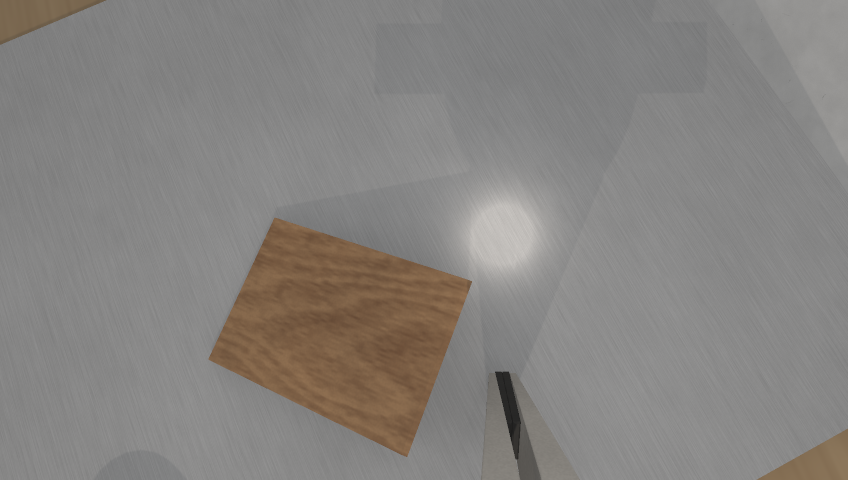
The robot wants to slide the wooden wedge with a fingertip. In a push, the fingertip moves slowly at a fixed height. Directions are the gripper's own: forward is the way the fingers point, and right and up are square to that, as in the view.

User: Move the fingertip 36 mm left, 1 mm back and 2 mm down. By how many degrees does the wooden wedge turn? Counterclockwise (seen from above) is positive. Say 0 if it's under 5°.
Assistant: -13
